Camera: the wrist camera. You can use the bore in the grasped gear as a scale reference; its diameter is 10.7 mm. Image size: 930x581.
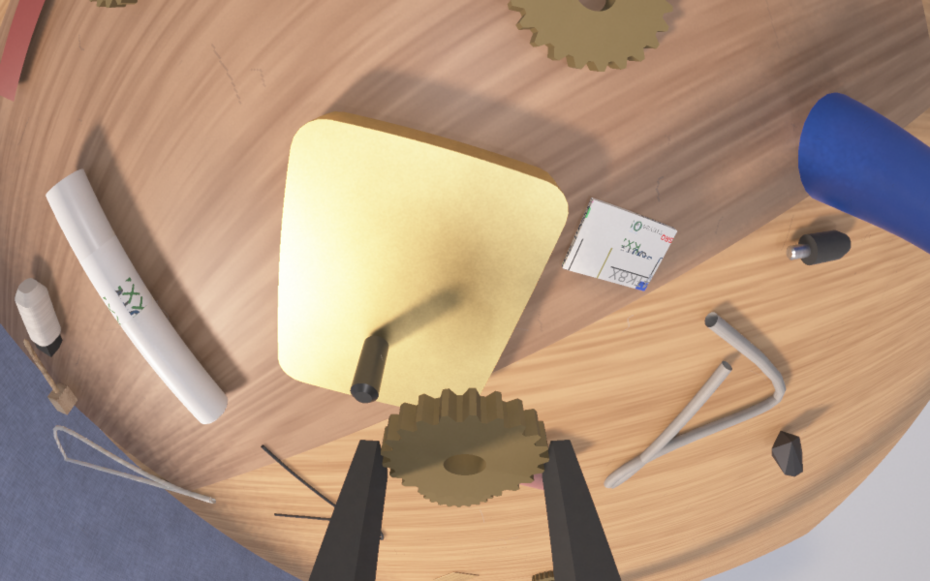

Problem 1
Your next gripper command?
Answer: Shift the grasped gear 28.2 mm left. Then slide it straight on.
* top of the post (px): (363, 397)
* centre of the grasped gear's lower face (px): (464, 440)
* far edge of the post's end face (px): (363, 403)
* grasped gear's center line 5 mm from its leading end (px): (464, 456)
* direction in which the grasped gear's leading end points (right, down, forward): [0.00, -0.56, 0.83]
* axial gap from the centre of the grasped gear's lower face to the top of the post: 10.0 mm
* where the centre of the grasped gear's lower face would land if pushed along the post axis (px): (464, 410)
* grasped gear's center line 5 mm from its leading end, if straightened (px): (464, 456)
